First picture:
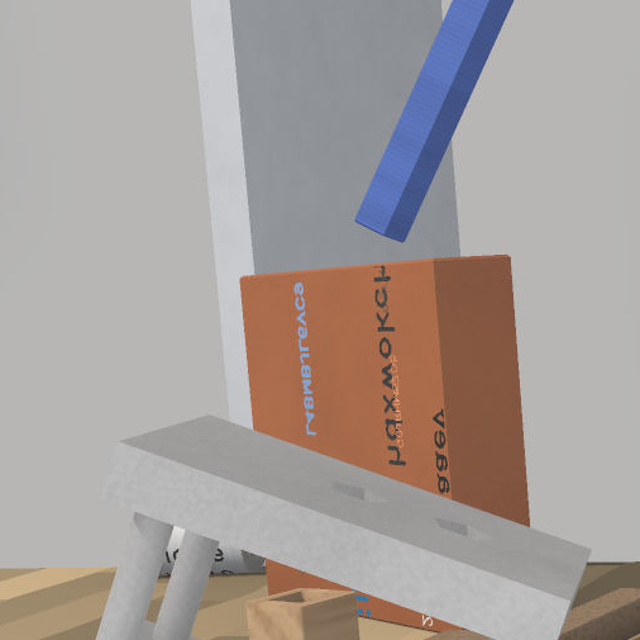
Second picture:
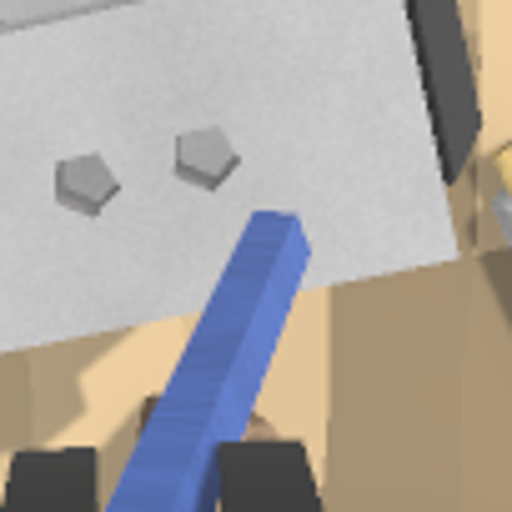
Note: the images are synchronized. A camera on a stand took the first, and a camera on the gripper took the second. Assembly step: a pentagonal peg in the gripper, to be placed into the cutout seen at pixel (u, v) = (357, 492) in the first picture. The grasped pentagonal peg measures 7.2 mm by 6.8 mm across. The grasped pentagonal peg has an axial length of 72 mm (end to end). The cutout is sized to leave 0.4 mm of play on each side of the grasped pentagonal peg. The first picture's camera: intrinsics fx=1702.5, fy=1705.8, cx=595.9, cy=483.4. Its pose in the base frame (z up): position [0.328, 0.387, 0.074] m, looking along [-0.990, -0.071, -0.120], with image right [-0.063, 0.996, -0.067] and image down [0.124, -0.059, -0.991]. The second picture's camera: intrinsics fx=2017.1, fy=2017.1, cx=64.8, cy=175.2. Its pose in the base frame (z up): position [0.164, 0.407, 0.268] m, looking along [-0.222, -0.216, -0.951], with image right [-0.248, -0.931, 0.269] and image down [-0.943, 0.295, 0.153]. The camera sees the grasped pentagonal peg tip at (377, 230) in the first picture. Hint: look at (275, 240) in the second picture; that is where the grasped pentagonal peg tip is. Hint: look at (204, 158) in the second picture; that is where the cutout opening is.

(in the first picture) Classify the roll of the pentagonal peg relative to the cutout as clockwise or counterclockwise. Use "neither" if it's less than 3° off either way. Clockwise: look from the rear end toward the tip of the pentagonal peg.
Clockwise

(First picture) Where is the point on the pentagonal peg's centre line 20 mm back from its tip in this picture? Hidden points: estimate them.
(441, 87)

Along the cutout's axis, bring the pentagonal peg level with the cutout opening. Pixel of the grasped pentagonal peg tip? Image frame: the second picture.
(279, 159)

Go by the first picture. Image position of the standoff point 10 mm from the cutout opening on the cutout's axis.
(381, 420)

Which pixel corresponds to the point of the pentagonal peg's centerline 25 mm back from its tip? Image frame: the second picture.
(239, 323)

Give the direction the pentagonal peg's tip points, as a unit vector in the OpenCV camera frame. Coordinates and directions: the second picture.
[0.23, -0.27, 0.94]

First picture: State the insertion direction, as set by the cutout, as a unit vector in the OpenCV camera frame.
[-0.33, 0.94, 0.14]

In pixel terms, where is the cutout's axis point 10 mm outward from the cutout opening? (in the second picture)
(200, 180)

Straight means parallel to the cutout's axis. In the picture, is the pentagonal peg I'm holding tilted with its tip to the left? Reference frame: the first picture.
Yes

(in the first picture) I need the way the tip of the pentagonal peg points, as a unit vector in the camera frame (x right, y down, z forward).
[-0.43, 0.89, 0.15]

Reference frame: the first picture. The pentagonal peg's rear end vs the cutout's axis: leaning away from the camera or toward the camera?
Toward

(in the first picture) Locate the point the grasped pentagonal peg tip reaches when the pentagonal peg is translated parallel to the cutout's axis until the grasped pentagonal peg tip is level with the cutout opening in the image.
(300, 469)

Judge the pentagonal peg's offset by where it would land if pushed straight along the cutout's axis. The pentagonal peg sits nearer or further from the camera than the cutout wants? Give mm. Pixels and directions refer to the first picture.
Further, 3.5 mm.
